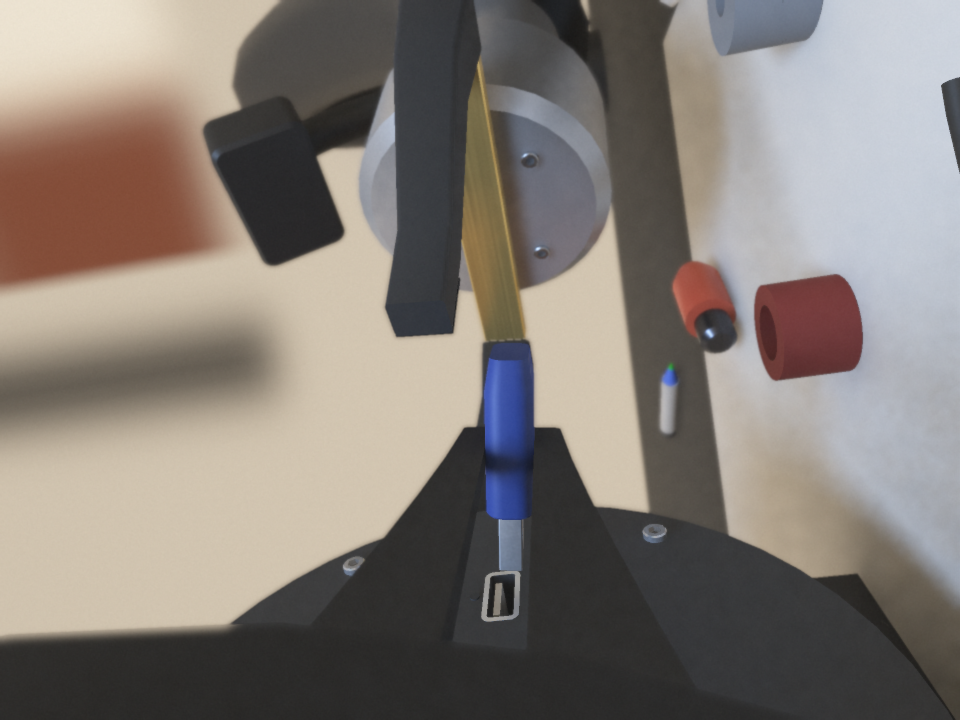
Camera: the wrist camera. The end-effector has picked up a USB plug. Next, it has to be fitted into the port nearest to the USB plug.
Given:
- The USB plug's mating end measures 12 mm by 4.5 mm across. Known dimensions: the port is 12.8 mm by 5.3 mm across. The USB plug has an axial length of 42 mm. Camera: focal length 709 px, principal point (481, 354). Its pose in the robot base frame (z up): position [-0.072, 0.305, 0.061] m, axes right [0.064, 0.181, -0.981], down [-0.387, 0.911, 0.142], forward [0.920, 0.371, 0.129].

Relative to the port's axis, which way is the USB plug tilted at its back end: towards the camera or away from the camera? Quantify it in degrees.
Away, 5°

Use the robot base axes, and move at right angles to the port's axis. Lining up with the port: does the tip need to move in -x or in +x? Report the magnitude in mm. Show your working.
Move right ≈ -3.7 mm, along [0.16, 0.01, -0.99]
Move away from the camera ≈ -1.7 mm, along [0.99, 0.05, 0.16]
x: -3.7 × 0.16 + -1.7 × 0.99 = -2.3 mm
=> -x, 2.3 mm

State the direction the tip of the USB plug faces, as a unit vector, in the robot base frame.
[-0.16, 0.98, 0.15]

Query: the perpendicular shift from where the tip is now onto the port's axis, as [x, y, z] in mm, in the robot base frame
[-2.3, -0.1, 3.3]

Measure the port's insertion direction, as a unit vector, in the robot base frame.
[-0.05, 1.00, 0.00]

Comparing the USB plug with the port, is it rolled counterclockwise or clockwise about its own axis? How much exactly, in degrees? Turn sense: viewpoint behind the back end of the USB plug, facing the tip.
0°

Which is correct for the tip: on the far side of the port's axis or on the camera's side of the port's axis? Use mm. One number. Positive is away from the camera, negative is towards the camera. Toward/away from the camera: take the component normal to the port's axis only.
+1.7

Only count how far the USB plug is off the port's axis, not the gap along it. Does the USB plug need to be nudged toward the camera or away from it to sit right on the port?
Toward it
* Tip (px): (512, 555)
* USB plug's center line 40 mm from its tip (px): (510, 361)
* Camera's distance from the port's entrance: 15.1 cm
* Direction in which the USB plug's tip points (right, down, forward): [0.02, 0.97, 0.23]

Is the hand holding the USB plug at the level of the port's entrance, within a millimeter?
No
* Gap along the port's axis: 7.4 mm
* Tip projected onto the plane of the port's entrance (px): (518, 585)
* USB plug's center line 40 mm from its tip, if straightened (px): (476, 371)
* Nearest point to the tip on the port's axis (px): (495, 564)
